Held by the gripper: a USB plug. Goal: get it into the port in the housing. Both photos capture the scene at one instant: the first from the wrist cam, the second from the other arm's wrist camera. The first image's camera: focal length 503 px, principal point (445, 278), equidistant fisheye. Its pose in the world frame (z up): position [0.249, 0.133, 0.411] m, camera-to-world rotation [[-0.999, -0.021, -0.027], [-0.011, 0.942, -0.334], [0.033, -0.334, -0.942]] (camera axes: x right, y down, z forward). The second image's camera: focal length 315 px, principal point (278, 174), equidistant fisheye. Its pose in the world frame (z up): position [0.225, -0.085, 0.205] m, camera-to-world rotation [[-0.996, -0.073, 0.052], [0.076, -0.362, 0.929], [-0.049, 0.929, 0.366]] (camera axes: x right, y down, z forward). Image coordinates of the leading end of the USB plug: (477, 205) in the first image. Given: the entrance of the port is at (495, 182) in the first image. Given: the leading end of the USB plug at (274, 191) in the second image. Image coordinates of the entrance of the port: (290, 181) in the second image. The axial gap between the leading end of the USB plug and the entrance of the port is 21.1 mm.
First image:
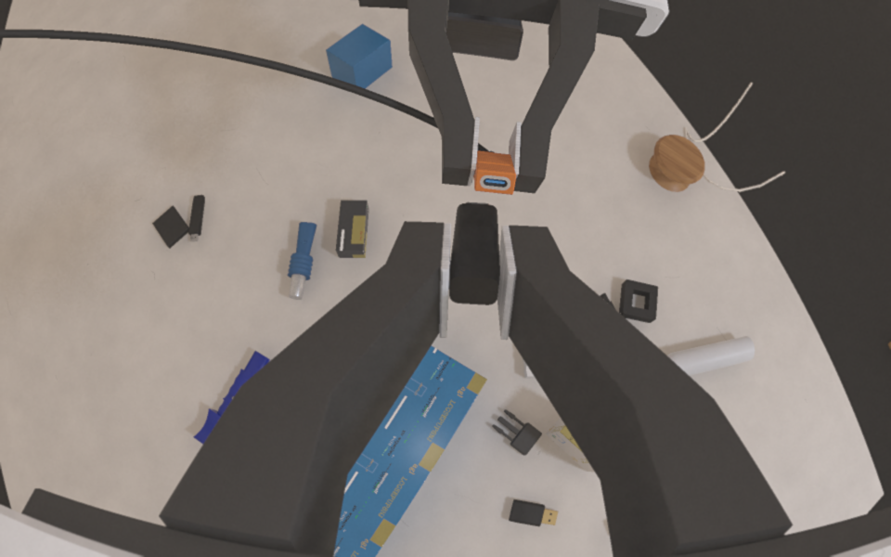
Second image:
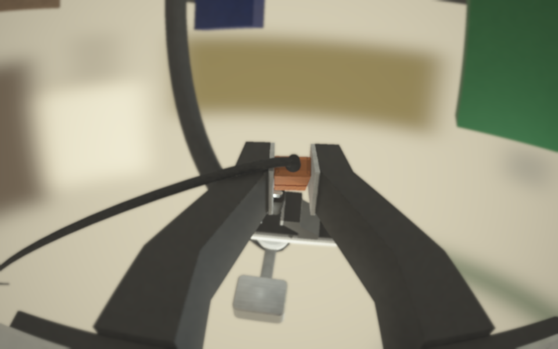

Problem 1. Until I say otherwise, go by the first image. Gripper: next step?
Tilt the USB plug's tail end 2° right, pivoting on its leading end. Twist it 4° clockwise, as seen from its tail end. Move the USB plug 6.8 mm right and 1.3 mm farther from the camera. Then slide it straight in.

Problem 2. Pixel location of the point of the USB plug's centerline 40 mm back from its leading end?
(474, 272)

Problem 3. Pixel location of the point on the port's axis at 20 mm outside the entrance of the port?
(499, 205)

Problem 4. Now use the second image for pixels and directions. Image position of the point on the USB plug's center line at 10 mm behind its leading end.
(273, 196)

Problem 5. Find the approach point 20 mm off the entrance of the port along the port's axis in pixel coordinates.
(288, 192)

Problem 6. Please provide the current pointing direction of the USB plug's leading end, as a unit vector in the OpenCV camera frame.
[0.05, -0.28, -0.96]

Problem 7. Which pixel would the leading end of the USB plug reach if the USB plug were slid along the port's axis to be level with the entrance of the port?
(274, 180)

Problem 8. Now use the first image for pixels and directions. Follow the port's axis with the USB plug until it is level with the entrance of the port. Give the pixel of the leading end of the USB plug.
(475, 181)
